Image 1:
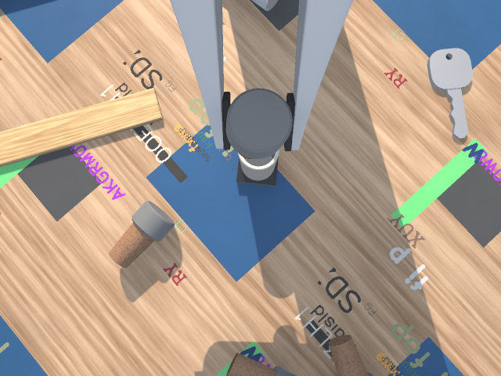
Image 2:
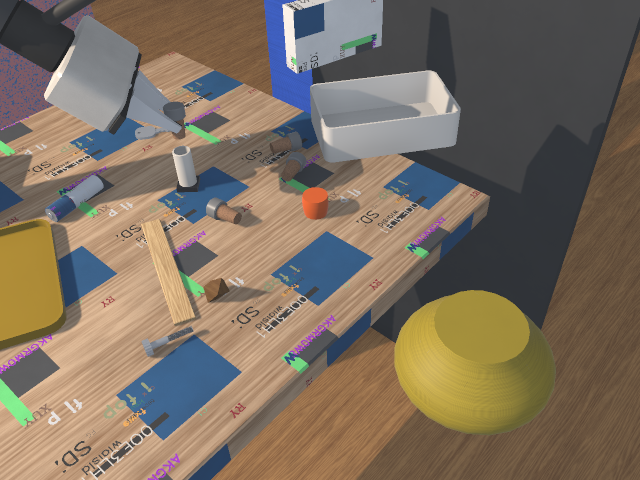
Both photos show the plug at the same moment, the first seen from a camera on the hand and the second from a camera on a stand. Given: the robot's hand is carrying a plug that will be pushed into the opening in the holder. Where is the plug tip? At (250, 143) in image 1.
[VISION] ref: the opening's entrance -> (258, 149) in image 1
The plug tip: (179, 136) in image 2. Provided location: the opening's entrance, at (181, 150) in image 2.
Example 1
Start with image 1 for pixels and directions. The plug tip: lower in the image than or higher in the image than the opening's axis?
lower

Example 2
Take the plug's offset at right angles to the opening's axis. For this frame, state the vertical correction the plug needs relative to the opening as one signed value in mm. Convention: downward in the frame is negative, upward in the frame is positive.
+2 mm

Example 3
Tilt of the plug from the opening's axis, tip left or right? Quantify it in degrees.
5.9° left
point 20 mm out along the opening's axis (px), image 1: (259, 139)
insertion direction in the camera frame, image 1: [0.01, 0.10, 1.00]
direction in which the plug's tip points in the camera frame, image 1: [-0.09, 0.10, 0.99]
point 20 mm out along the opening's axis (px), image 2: (177, 134)
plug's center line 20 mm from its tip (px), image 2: (175, 119)
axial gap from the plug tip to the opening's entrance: 20 mm
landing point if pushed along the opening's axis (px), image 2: (182, 152)
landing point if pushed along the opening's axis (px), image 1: (251, 152)
